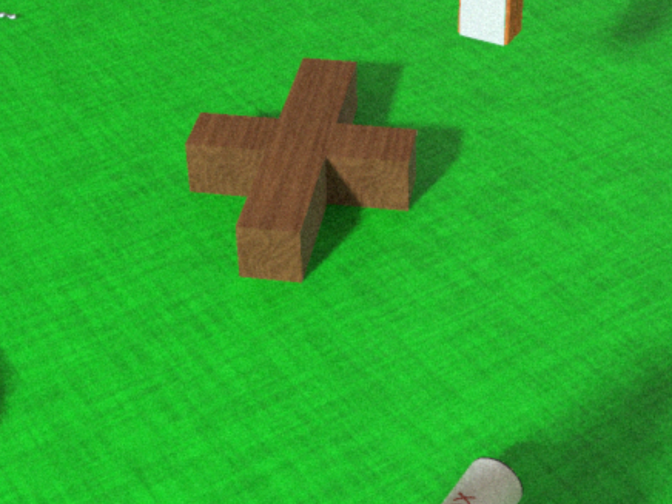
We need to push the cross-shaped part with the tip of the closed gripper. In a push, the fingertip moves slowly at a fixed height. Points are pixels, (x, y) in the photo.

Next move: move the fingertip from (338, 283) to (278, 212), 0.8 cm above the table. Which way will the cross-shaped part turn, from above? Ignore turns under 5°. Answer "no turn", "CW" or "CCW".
CW
